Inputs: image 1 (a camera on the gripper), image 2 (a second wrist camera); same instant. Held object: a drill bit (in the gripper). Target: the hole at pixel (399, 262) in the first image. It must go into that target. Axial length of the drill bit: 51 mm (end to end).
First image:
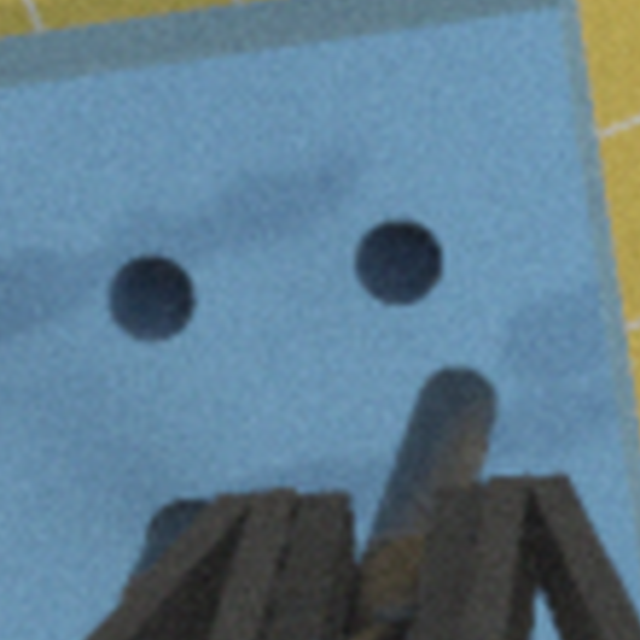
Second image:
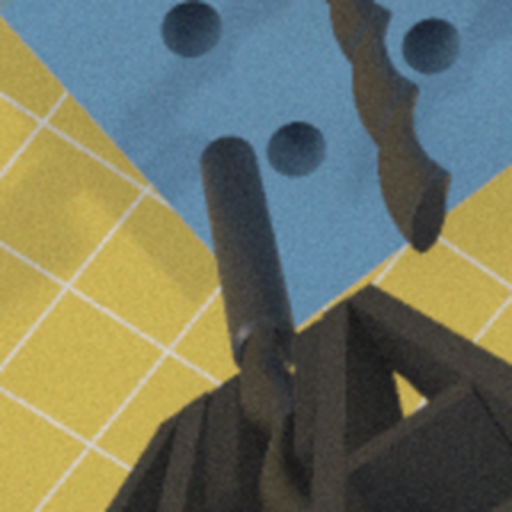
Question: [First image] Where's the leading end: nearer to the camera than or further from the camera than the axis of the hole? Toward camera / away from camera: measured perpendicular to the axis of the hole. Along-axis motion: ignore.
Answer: further

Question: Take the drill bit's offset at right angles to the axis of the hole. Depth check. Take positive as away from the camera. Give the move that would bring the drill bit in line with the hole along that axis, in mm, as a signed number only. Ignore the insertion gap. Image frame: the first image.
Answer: -4.0

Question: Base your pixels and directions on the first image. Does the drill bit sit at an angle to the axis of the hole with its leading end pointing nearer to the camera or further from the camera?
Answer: nearer

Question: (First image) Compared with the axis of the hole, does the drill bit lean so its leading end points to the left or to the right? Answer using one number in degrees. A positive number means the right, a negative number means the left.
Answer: 1

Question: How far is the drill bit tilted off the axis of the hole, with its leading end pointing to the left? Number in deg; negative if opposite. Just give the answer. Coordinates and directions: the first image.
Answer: -1
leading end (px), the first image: (458, 403)
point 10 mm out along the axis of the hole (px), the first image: (380, 316)
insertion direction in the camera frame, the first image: [-0.05, -0.09, 0.99]
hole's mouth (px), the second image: (296, 149)
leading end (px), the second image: (227, 159)
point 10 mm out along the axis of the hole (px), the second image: (314, 225)
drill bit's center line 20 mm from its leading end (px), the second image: (260, 323)
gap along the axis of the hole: 6.1 mm
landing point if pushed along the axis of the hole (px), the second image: (220, 115)
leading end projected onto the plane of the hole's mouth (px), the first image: (467, 367)

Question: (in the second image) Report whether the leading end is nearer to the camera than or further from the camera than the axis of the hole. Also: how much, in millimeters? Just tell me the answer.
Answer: 3.9 mm nearer

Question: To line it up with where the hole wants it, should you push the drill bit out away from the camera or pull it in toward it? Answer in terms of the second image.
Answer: Push out
